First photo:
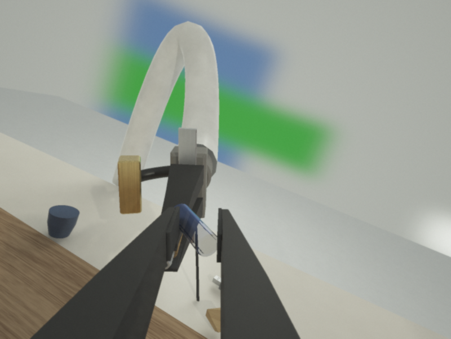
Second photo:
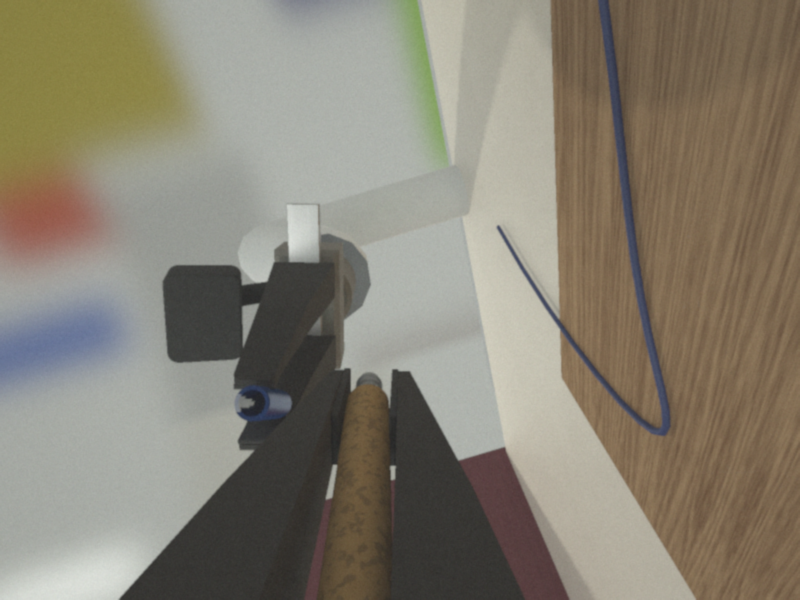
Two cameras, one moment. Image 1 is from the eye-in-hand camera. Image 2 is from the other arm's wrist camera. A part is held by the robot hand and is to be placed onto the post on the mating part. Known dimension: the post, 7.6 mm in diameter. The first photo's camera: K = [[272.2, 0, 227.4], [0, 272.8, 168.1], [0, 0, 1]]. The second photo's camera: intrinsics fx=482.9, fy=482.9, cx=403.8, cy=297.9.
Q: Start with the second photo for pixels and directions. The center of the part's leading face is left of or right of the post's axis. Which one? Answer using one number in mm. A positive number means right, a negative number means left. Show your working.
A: Leading end at (251, 403), post at (369, 381)
Gap along the axis ≈ 4.6 mm
Pushed straight on, it lands at (247, 410)
Its miss has a component of 106.7 px left
Scale that way ≈ 3.48 px/mm
Offset = 106.7 / 3.48 = 30.7 mm
Final answer: -30.7

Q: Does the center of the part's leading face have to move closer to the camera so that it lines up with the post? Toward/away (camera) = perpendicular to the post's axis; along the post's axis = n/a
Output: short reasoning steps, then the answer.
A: The second photo: leading end at (251, 403), post at (369, 381)
The first photo: leading end at (180, 212), post at (164, 264)
Let g be the gap along the axis, d the offset away from the second photo's camera, and s the offset to the right in the second photo
s ≈ -30.7 mm
In the second photo it looks -8.3 mm out along the axis: 0.43 g - 0.87 d - 0.23 s = -8.3
In the first photo it looks -0.7 mm across the axis (right is positive): 0.83 d + 0.56 s = -0.7
Solving: g = 4.5 mm, d = 19.9 mm
Final answer: Yes

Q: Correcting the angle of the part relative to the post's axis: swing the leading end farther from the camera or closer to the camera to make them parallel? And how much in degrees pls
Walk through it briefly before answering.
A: Leading end at (251, 403)
30 mm back along its center line: (274, 403)
If it were straight, that would be at (273, 363)
The difference has a component of 33.9 px farther from the camera
At about 2.53 px/mm, that's 33.9 / 2.53 = 13.4 mm
Its rear end leans asin(13.4 / 30) = 27° that way, so its leading end points closer to the camera
Final answer: Farther, 27°

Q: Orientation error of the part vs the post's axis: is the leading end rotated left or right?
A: Left
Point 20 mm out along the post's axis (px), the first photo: (156, 288)
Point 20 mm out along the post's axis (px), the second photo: (371, 354)
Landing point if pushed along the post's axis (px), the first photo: (181, 209)

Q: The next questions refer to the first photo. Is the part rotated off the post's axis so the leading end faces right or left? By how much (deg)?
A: Left, 27°

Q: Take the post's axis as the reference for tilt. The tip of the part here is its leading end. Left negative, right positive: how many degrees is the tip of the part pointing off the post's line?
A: -27°
